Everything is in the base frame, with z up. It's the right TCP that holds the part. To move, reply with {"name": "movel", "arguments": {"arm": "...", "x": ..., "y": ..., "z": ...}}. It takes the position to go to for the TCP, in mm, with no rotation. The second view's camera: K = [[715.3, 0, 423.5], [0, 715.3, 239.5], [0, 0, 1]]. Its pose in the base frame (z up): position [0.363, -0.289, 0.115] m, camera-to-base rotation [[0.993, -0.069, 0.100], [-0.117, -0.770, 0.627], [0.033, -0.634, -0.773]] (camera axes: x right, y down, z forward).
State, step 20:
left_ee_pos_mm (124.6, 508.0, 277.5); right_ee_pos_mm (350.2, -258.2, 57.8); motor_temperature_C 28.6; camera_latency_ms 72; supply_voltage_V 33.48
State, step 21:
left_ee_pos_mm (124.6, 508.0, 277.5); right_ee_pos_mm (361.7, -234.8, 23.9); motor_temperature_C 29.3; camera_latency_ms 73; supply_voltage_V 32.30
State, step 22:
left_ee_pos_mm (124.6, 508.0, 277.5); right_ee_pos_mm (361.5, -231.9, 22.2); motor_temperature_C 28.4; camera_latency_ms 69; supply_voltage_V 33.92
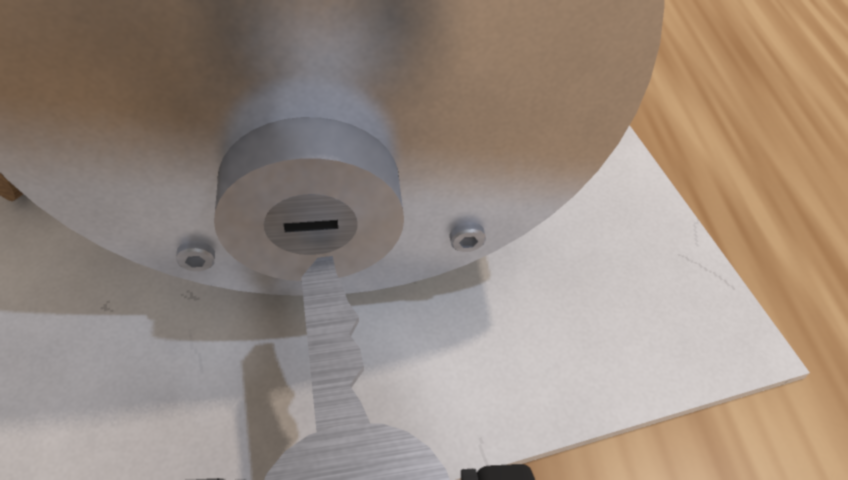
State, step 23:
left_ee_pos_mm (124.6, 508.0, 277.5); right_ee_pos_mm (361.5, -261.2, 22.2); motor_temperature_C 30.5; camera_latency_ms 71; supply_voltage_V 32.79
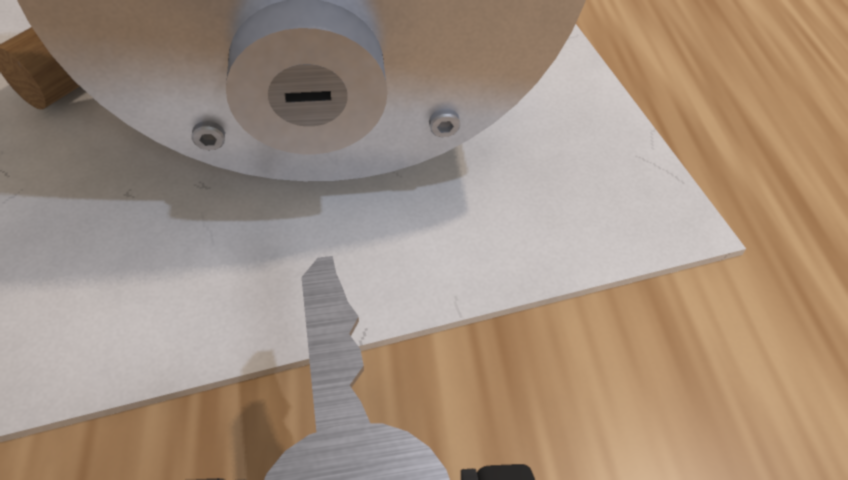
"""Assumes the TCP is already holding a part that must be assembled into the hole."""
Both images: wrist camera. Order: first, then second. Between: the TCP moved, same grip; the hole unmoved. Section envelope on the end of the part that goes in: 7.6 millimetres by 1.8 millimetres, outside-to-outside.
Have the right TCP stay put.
{"name": "movel", "arguments": {"arm": "right", "x": 361.5, "y": -261.2, "z": 22.2}}
